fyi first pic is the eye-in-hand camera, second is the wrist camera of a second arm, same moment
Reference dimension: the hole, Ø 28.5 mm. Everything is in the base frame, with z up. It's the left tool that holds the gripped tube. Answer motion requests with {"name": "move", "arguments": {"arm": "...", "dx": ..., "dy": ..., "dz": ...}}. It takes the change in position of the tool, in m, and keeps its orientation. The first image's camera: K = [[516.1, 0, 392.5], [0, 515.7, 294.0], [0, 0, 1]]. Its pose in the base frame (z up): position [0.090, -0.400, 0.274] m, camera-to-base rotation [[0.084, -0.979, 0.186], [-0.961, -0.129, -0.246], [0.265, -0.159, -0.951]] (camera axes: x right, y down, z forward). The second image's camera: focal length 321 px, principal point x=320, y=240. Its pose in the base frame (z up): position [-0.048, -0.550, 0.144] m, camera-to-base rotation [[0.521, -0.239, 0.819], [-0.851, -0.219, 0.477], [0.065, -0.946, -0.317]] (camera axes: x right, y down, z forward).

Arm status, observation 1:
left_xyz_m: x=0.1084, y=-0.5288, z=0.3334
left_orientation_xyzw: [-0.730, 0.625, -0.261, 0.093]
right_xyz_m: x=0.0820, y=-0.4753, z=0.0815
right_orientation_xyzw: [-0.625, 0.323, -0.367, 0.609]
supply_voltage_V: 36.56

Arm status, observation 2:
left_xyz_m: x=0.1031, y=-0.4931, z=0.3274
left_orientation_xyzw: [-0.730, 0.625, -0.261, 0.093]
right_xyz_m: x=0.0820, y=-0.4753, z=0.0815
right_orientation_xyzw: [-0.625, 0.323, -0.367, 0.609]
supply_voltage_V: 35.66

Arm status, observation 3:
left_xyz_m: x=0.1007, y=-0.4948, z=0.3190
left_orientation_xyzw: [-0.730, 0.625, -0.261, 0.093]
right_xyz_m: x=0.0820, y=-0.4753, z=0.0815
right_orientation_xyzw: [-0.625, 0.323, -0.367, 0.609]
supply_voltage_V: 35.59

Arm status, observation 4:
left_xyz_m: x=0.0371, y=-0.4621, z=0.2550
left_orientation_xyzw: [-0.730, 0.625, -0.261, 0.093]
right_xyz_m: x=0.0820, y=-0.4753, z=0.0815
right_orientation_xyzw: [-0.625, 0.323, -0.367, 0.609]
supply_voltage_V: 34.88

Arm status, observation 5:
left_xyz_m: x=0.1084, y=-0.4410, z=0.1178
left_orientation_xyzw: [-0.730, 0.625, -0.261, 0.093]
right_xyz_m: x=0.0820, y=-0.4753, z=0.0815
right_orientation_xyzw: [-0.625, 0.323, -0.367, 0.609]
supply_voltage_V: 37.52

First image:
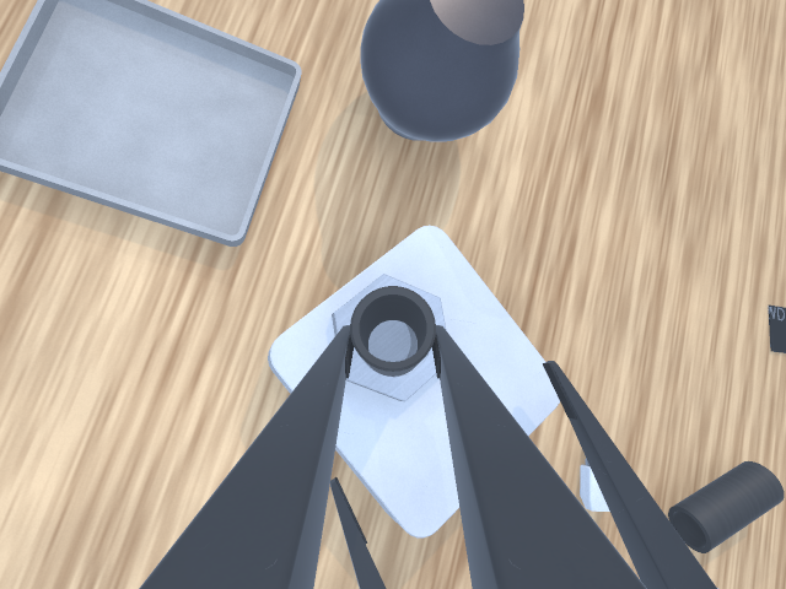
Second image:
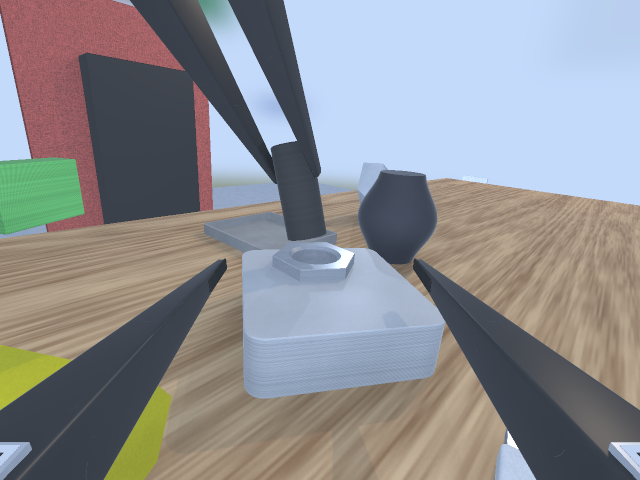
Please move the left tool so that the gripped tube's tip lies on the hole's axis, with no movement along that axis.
{"name": "move", "arguments": {"arm": "left", "dx": 0.0045, "dy": -0.0037, "dz": 0.0000}}
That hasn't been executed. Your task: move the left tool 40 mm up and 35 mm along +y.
{"name": "move", "arguments": {"arm": "left", "dx": 0.0000, "dy": 0.0350, "dz": 0.0400}}
